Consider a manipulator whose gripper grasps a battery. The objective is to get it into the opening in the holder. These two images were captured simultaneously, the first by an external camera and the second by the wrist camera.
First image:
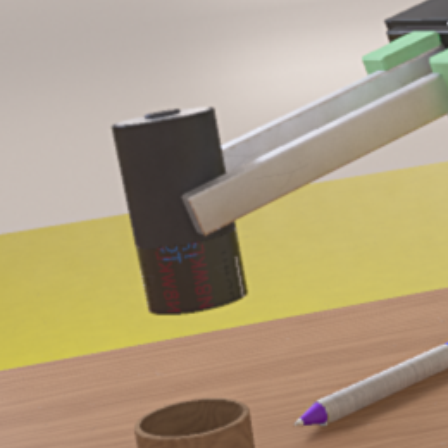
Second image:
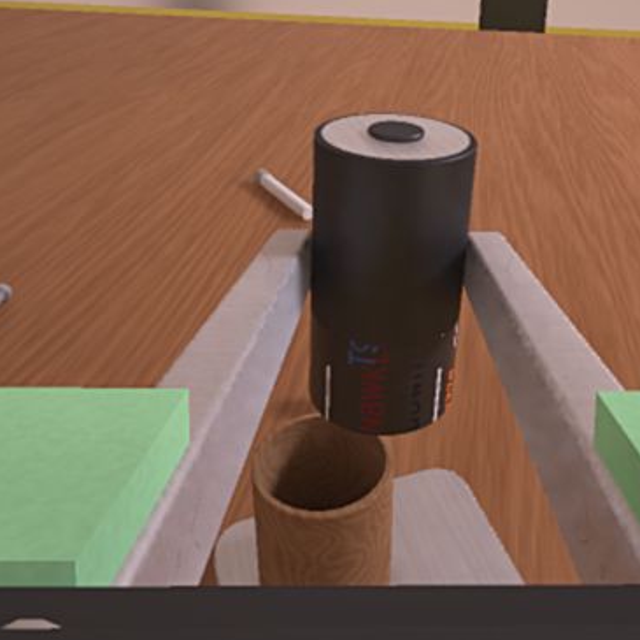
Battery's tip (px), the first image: (198, 302)
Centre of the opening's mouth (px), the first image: (191, 417)
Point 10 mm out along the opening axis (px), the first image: (187, 387)
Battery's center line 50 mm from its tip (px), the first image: (169, 150)
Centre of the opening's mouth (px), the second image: (323, 459)
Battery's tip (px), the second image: (380, 387)
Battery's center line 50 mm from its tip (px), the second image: (392, 185)
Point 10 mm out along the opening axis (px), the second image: (322, 429)
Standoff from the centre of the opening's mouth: 33 mm
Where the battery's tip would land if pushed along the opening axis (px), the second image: (378, 496)
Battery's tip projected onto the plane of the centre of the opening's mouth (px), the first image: (213, 396)

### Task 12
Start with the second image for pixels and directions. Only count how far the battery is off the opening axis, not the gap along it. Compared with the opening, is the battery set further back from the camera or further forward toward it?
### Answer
Further forward

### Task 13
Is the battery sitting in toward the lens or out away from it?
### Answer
in

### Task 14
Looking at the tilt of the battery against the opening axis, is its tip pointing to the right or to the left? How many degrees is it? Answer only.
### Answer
Left, 2 deg

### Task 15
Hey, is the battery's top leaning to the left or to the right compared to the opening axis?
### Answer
Right

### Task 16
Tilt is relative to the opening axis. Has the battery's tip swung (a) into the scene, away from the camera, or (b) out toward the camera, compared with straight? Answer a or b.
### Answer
b

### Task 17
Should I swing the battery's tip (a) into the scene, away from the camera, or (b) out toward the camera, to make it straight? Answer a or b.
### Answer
a
